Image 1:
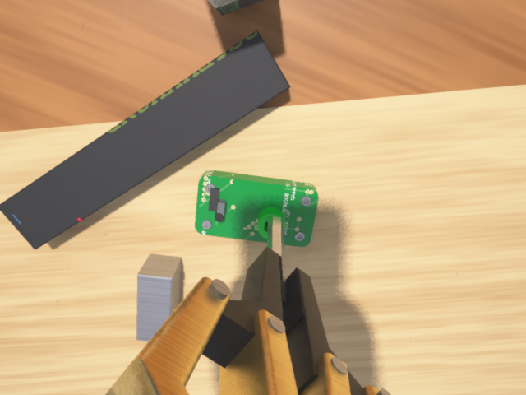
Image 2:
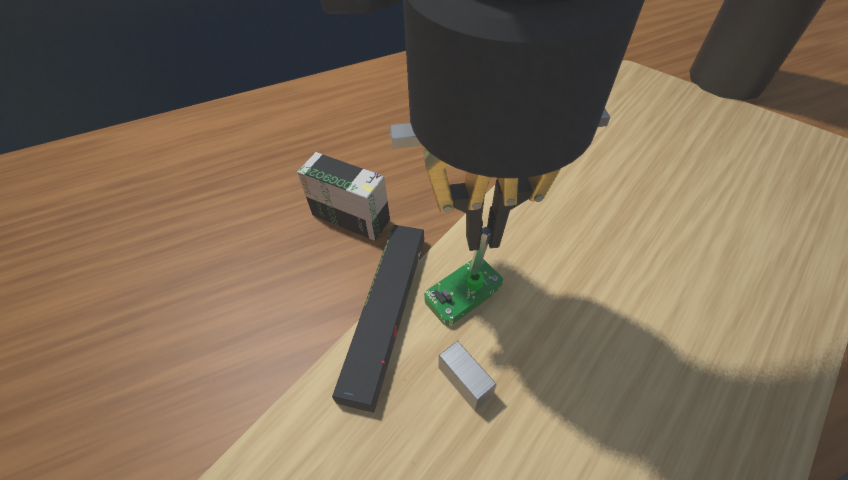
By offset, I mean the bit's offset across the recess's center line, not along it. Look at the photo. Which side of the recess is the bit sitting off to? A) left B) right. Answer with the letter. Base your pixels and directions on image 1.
B
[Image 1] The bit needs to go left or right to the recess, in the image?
Left
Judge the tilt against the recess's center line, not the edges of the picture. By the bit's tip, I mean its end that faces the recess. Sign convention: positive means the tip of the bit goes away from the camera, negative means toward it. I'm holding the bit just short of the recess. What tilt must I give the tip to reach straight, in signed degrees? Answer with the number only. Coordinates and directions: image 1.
7
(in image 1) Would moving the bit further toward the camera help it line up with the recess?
No
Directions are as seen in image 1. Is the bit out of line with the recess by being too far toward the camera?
Yes
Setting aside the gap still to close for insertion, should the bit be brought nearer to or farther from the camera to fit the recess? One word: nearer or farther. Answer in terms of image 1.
farther
